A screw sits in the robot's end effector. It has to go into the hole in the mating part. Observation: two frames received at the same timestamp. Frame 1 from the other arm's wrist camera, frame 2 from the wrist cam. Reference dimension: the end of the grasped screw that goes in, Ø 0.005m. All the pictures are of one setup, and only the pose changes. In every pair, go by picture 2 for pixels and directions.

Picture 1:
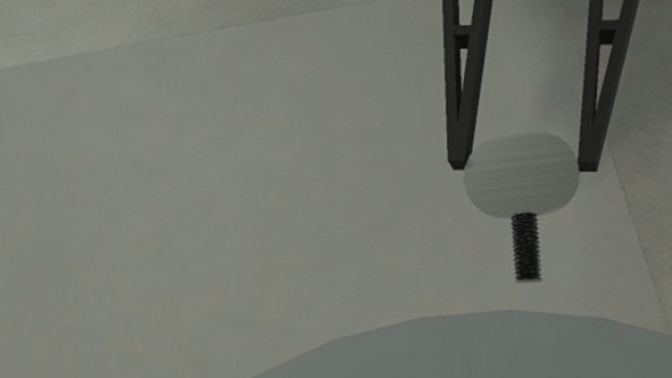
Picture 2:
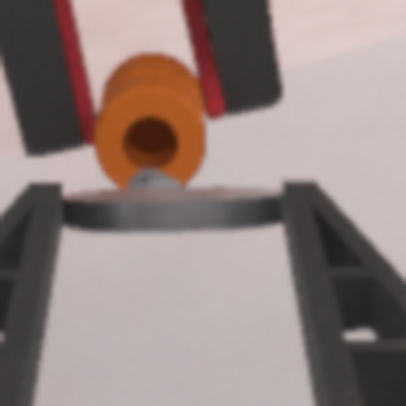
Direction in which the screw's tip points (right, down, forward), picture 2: [-0.13, -0.03, 0.99]

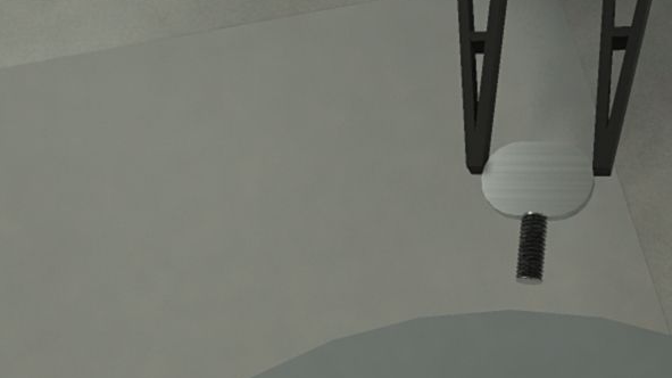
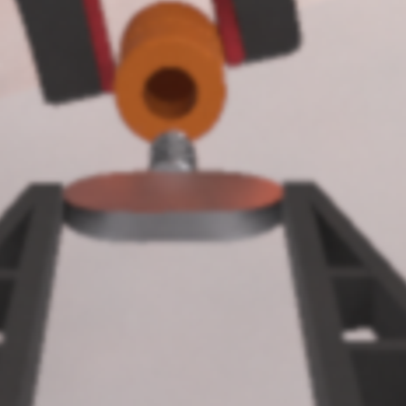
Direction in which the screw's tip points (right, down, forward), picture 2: [-0.01, -0.23, 0.97]

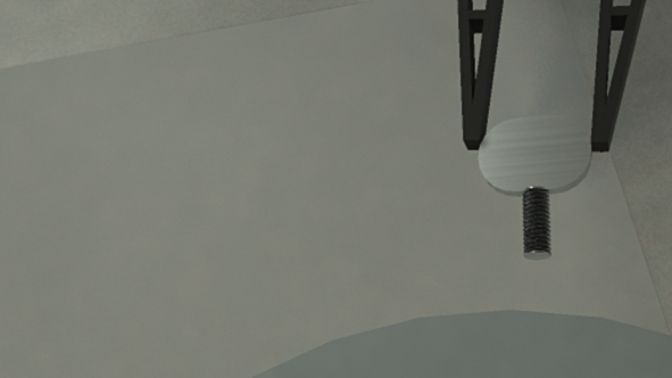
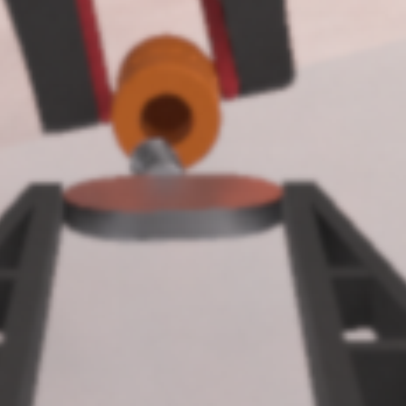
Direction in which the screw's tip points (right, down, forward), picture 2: [-0.12, -0.19, 0.98]

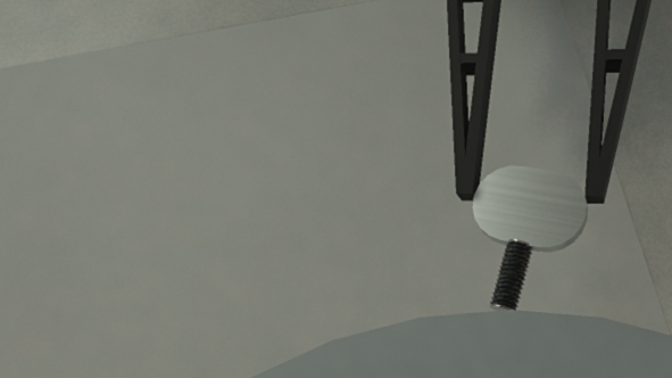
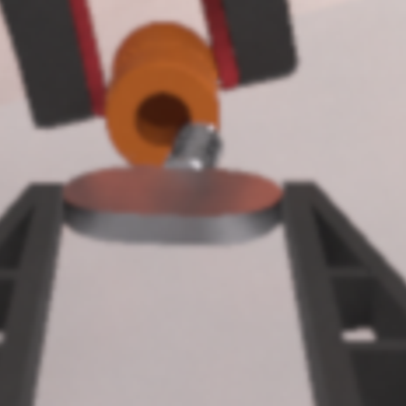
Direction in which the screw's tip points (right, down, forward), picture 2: [0.15, -0.27, 0.95]
